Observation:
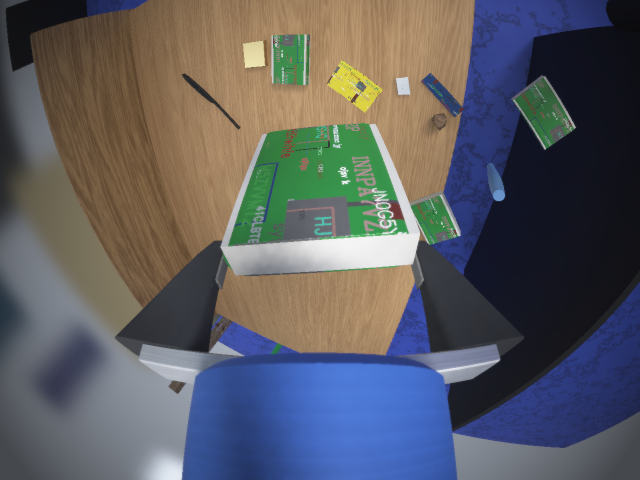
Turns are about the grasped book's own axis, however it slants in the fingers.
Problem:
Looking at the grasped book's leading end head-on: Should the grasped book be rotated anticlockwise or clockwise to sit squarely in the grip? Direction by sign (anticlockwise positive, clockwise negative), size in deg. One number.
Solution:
+6
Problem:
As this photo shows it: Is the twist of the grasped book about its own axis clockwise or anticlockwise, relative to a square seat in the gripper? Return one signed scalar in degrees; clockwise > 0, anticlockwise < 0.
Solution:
-6
